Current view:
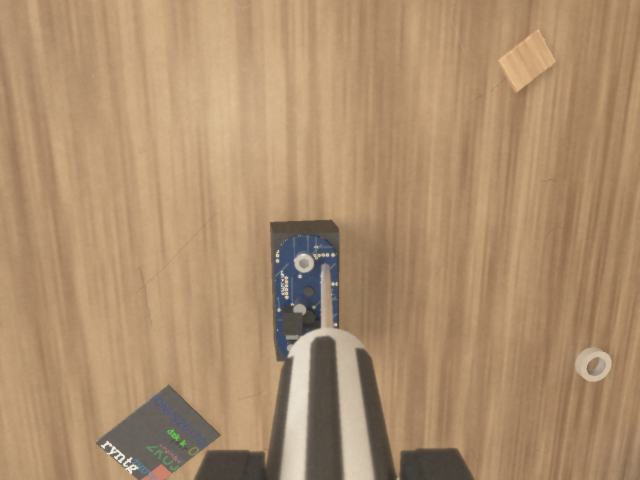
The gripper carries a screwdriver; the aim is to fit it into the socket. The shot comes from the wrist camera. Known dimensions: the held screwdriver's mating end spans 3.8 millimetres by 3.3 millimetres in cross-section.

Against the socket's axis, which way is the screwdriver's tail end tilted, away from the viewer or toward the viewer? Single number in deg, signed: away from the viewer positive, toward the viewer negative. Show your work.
Tip at (325, 267)
50 mm back along its center line: (326, 312)
If it were straight, that would be at (326, 312)
The difference has a component of 0.3 px toward the viewer
At about 2.89 px/mm, that's 0.3 / 2.89 = 0.1 mm
Its tail end leans asin(0.1 / 50) = 0° that way
So: 0
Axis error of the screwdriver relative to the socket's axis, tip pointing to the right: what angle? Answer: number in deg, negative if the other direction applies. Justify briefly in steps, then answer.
Tip at (325, 267)
50 mm back along its center line: (326, 312)
If it were straight, that would be at (326, 312)
The difference has a component of 0.2 px to the left
At about 3.09 px/mm, that's 0.2 / 3.09 = 0.1 mm
Its tail end leans asin(0.1 / 50) = 0° that way
So: 0
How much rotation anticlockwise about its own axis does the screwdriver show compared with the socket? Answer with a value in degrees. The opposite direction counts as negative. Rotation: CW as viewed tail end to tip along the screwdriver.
0
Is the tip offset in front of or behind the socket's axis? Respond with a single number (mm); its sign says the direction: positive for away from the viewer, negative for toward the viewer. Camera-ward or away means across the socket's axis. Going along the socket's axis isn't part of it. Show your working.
Tip at (325, 267), socket at (304, 263)
Gap along the axis ≈ 2.3 mm
Pushed straight in, it lands at (325, 265)
Its miss has a component of 1.2 px away from the viewer
Scale that way ≈ 2.27 px/mm
Offset = 1.2 / 2.27 = 0.5 mm
So: +0.5
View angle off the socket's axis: 17 degrees
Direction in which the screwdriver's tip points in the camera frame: [-0.01, -0.25, 0.97]
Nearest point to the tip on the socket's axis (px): (304, 265)
